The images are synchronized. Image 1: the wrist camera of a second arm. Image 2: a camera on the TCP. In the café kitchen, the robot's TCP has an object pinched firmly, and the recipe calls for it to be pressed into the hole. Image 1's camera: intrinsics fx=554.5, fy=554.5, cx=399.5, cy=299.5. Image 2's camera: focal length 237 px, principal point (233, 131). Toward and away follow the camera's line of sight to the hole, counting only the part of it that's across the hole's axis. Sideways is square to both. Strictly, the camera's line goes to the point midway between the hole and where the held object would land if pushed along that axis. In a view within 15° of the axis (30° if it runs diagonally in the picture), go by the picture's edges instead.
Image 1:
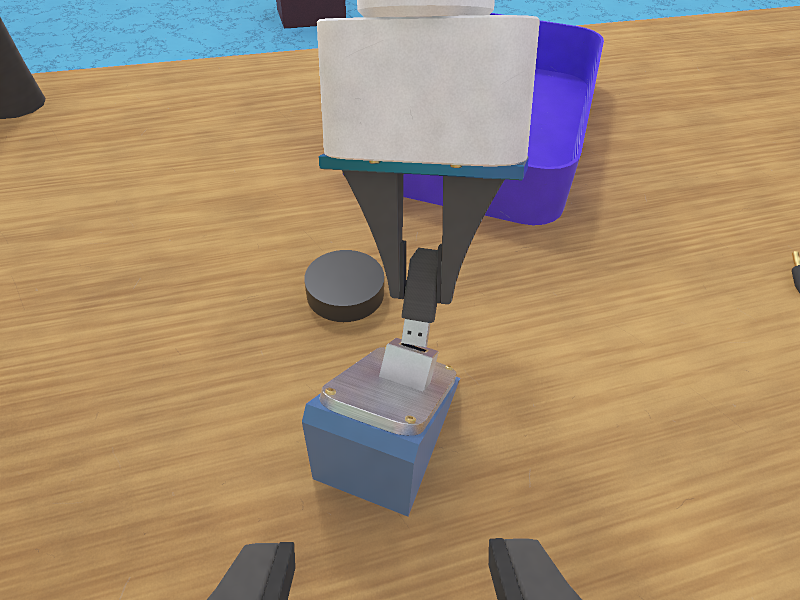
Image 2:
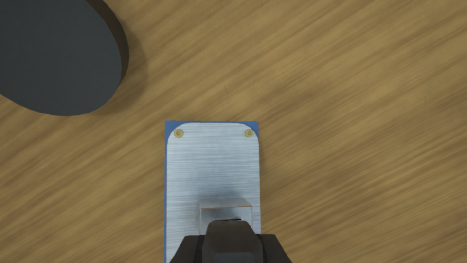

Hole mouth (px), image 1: (413, 347)
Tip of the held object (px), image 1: (414, 345)
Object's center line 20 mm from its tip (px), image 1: (420, 303)
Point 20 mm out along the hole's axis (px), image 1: (424, 307)
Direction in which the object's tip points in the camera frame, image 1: [-0.15, 0.99, 0.04]
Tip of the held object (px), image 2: (227, 226)
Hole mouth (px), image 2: (227, 225)
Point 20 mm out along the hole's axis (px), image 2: (236, 243)
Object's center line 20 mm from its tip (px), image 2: (229, 237)
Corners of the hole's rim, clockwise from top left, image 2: (212, 220), (241, 218), (241, 230), (212, 232)
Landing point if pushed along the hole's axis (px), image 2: (227, 225)
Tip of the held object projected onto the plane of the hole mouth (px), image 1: (413, 347)

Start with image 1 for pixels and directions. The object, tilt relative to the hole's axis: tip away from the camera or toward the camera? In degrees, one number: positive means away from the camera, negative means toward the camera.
-9

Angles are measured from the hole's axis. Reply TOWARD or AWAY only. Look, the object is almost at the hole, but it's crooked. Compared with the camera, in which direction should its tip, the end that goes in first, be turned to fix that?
AWAY

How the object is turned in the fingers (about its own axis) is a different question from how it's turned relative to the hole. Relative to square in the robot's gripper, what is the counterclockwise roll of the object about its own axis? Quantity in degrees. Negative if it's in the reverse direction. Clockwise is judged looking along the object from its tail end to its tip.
0

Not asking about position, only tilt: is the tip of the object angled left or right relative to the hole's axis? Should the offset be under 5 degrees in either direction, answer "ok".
Right

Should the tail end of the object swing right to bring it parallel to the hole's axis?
Yes

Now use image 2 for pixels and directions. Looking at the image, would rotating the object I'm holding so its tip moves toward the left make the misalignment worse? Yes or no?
No

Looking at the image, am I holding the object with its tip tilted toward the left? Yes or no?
No
